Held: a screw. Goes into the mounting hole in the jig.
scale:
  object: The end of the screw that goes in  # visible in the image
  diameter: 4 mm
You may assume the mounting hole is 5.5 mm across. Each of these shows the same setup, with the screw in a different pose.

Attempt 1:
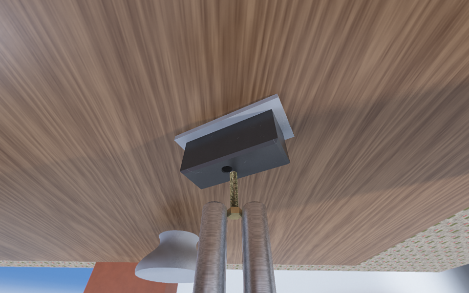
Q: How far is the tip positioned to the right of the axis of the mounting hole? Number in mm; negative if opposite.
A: 3
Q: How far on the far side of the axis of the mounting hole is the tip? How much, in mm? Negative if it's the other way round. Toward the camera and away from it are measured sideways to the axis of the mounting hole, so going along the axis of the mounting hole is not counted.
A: 3
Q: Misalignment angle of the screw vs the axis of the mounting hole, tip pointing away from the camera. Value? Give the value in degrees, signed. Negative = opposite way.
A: 0.1
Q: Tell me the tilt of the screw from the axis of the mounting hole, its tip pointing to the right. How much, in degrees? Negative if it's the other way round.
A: -1.8
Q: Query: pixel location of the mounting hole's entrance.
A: (227, 169)
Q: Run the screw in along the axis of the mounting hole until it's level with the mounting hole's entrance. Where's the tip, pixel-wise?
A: (233, 172)
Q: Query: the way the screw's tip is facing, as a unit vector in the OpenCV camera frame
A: [-0.03, -0.72, 0.69]
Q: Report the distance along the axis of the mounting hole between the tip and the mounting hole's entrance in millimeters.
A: 0 mm

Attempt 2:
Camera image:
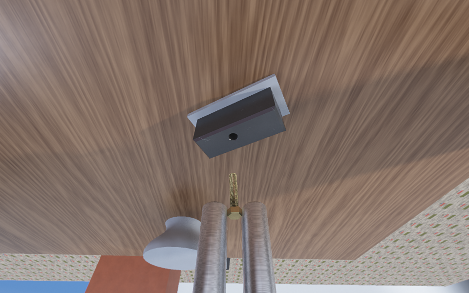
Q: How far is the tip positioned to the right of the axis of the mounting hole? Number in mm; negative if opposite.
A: 0
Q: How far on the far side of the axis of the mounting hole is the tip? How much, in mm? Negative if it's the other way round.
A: 4
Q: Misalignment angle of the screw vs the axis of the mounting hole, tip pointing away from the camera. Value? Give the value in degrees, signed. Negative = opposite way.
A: 1.6
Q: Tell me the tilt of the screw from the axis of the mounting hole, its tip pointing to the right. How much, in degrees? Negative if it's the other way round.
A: -2.6
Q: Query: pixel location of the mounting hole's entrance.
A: (233, 137)
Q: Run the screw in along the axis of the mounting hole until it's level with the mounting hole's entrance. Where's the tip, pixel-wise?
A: (233, 142)
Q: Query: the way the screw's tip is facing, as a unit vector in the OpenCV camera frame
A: [-0.05, -0.67, 0.75]
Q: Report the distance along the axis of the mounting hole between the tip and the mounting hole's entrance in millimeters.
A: 27 mm

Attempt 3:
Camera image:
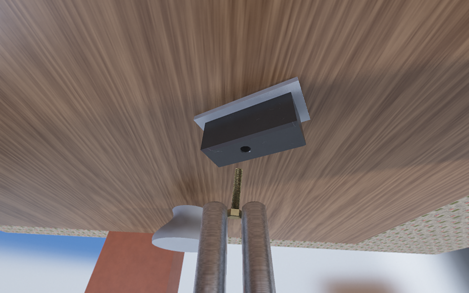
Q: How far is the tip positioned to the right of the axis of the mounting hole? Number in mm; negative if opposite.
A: -3
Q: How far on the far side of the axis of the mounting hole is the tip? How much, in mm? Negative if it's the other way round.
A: 0
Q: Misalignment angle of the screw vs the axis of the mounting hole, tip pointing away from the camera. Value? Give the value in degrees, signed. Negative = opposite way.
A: -6.1
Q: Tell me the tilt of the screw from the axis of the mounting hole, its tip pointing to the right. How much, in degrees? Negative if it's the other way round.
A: 3.8
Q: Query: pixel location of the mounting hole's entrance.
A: (245, 149)
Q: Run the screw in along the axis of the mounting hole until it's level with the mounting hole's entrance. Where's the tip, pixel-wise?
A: (239, 149)
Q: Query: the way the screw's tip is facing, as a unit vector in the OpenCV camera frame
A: [0.10, -0.85, 0.52]
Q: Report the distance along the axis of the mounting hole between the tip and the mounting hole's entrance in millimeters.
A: 13 mm

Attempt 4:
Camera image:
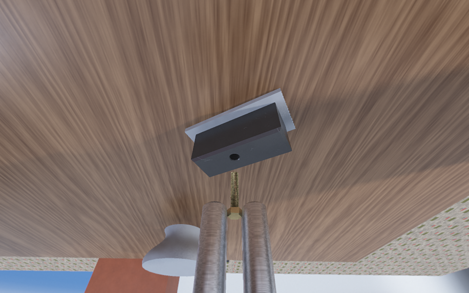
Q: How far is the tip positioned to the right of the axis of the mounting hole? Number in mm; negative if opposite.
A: 0
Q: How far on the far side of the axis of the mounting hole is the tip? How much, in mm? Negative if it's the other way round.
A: 0
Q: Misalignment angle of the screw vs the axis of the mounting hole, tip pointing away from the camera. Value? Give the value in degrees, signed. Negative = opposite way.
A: 0.0
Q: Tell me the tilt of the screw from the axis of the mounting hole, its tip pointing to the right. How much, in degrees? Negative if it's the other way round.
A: 0.0
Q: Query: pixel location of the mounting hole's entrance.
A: (234, 157)
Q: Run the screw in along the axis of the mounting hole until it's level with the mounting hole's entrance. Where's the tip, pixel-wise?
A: (234, 157)
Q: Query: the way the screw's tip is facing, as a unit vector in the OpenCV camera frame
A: [0.00, -0.71, 0.70]
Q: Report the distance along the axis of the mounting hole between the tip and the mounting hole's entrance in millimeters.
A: 11 mm

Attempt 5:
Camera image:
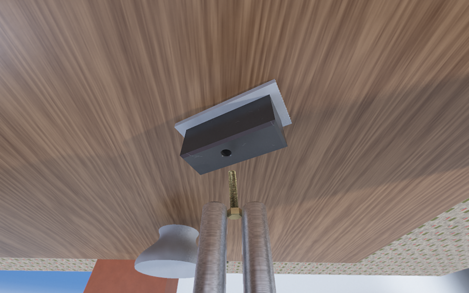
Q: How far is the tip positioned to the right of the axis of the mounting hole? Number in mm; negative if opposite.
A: 3
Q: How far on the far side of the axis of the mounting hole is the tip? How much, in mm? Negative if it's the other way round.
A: 6
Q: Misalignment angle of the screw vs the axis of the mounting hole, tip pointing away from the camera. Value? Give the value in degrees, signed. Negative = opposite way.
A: -4.1
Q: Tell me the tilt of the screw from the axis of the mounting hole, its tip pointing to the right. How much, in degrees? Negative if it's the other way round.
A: -3.8
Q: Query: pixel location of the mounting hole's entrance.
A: (226, 153)
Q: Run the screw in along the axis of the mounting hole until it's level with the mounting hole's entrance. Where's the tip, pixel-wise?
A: (232, 160)
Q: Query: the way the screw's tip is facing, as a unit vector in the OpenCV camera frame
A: [-0.06, -0.76, 0.64]
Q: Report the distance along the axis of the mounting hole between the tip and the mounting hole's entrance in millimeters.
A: 8 mm

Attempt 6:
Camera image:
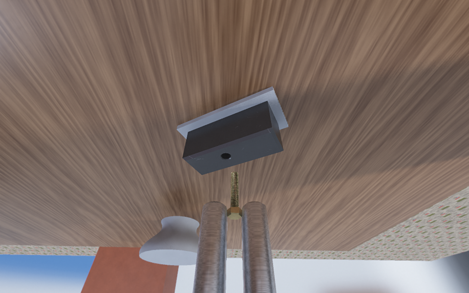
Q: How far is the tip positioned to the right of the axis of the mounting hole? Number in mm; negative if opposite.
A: 5
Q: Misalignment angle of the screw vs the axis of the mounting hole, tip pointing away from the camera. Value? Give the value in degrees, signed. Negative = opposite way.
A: 3.3
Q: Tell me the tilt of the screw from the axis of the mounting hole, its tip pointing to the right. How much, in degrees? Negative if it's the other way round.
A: 0.0
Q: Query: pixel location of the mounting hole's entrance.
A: (225, 156)
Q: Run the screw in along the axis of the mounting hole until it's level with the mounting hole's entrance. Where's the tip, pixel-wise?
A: (234, 156)
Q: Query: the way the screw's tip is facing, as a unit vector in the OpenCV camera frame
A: [0.00, -0.71, 0.70]
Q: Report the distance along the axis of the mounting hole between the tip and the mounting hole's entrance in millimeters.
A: 11 mm

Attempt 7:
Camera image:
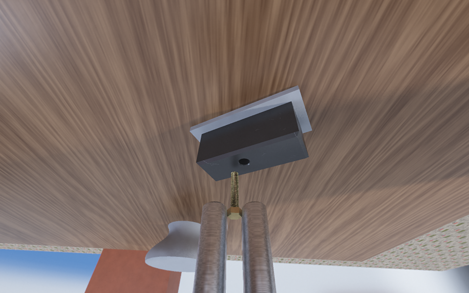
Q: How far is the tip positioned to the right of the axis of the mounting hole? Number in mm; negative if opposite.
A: -5
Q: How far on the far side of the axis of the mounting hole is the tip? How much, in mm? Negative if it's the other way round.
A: 7
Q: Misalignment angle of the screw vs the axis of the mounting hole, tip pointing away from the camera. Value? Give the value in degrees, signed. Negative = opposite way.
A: 2.8
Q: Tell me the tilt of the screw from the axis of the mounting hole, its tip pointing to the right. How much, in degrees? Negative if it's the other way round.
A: -1.9
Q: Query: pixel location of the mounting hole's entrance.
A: (244, 162)
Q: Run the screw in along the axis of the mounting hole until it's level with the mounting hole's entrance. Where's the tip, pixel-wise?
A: (234, 169)
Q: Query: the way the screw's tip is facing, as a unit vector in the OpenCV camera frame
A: [0.00, -0.71, 0.70]
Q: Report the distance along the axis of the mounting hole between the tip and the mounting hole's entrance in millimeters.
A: 3 mm
